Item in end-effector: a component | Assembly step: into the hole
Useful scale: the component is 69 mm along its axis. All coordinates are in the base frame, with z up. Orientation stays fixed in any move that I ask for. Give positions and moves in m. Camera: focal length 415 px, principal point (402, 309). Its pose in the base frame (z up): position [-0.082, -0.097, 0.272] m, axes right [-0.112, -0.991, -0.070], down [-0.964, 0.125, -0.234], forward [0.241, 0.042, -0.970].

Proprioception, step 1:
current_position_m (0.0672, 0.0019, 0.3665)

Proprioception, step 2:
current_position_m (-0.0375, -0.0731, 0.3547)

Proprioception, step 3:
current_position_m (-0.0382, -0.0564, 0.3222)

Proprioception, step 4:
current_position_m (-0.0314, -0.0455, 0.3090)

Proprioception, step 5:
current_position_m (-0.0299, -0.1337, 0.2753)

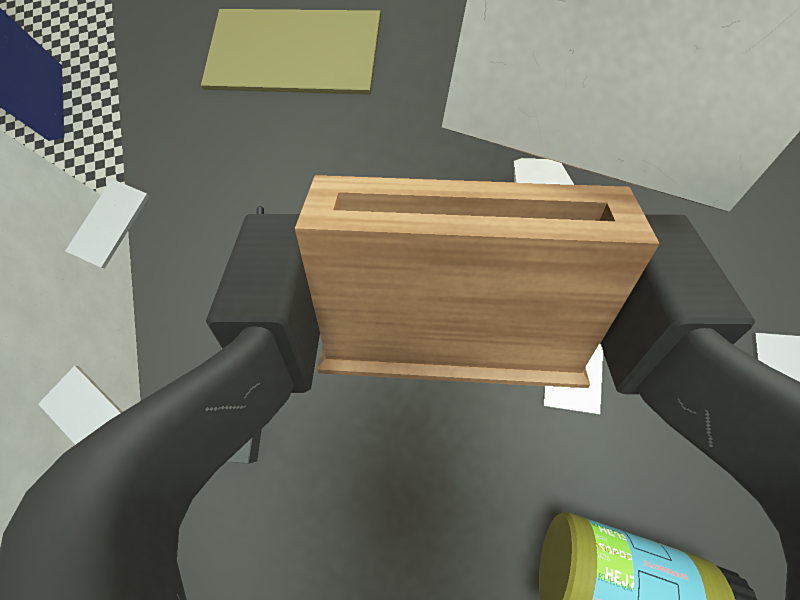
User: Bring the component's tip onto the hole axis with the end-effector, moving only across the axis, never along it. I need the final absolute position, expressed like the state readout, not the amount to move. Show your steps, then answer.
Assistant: Now at (-0.0299, -0.1337, 0.2753)
Move by (-0.0004, 0.0132, 0.0019)
x: -0.0299 - 0.0004 = -0.0303
y: -0.1337 + 0.0132 = -0.1205
z: 0.2753 + 0.0019 = 0.2772
So: (-0.0303, -0.1205, 0.2772)
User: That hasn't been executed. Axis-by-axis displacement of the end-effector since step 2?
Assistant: (0.0076, -0.0606, -0.0794)
